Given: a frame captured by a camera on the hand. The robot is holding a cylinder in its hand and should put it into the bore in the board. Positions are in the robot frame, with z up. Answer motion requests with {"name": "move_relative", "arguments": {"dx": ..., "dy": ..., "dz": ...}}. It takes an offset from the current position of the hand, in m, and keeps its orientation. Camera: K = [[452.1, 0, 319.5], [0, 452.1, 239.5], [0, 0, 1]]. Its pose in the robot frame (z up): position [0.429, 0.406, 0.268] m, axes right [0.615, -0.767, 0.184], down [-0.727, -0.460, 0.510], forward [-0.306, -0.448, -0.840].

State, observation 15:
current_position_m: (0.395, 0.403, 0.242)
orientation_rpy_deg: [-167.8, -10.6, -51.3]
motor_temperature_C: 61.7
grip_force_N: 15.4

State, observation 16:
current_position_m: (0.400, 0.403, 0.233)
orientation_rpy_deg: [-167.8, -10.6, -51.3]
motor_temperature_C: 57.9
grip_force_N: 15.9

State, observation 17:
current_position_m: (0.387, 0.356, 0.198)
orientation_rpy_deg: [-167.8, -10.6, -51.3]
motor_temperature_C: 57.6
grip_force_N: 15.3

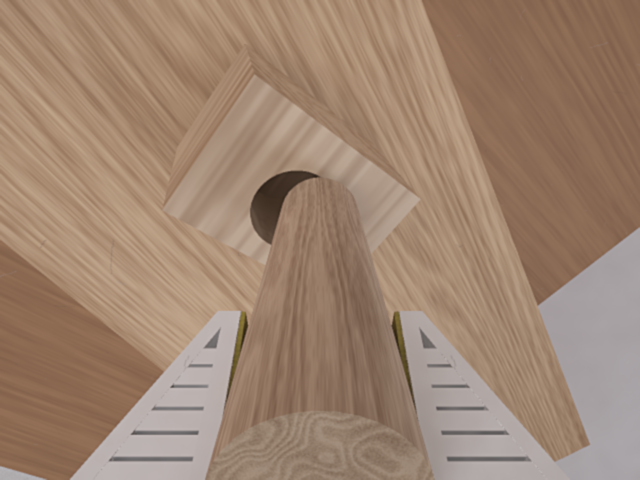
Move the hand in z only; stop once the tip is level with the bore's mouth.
{"name": "move_relative", "arguments": {"dx": 0.000, "dy": 0.000, "dz": -0.005}}

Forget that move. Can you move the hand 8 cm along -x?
{"name": "move_relative", "arguments": {"dx": -0.080, "dy": 0.000, "dz": 0.000}}
